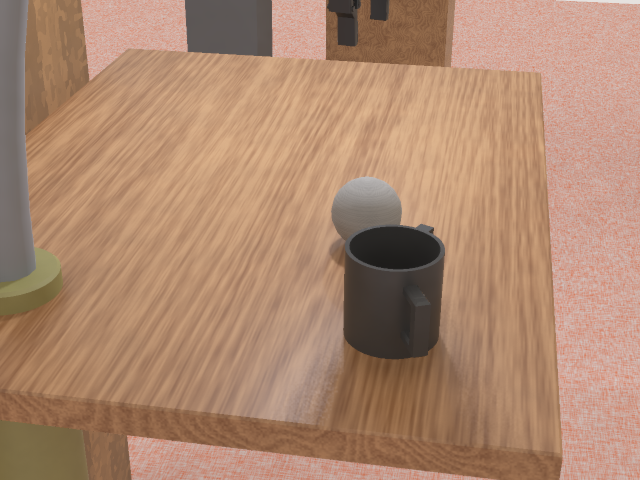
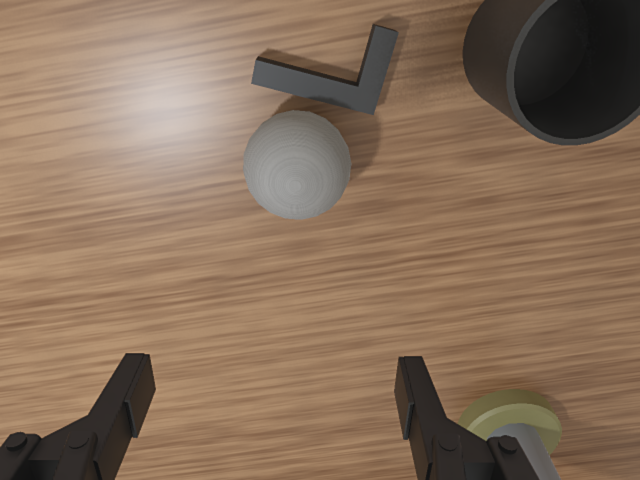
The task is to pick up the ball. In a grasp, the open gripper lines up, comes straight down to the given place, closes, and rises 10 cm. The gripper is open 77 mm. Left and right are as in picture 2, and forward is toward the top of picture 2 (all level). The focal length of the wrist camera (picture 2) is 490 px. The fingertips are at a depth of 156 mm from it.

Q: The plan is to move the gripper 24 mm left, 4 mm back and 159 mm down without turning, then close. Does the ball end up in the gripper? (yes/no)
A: no

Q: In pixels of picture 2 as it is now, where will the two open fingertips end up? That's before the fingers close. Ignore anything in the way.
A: (189, 189) and (316, 192)

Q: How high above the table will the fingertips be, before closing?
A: 45 mm

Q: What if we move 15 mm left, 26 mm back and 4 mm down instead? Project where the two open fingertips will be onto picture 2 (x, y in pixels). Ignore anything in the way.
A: (127, 419) and (347, 421)

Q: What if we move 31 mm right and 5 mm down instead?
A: (252, 360) and (487, 363)

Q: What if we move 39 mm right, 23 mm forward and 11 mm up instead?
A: (269, 334) and (546, 337)
